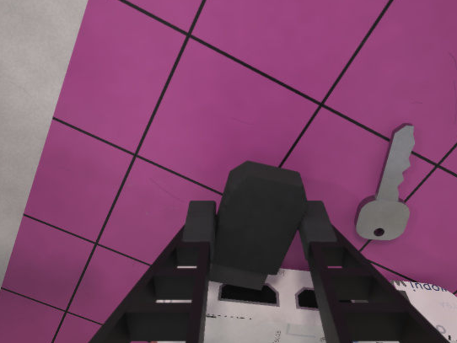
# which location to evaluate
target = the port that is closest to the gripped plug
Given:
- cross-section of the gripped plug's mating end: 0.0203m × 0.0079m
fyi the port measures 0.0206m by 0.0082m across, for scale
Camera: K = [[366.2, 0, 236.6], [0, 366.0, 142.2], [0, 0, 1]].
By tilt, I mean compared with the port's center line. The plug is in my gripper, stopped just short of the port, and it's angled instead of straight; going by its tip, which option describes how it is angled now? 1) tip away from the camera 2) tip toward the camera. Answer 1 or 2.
1
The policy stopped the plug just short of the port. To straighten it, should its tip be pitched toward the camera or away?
Its tip should be pitched toward the camera.
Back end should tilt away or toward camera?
away
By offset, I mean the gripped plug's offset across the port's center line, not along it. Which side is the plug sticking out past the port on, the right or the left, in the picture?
left
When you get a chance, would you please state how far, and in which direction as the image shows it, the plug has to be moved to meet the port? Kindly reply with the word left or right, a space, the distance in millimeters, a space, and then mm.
right 6 mm
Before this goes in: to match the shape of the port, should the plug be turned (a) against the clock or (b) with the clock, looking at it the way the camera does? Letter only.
b
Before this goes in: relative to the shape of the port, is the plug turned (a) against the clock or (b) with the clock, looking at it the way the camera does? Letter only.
a
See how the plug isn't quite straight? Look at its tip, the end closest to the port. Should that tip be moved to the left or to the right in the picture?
Right
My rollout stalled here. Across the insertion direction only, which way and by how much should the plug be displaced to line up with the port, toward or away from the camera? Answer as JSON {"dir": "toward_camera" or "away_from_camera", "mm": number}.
{"dir": "toward_camera", "mm": 2}
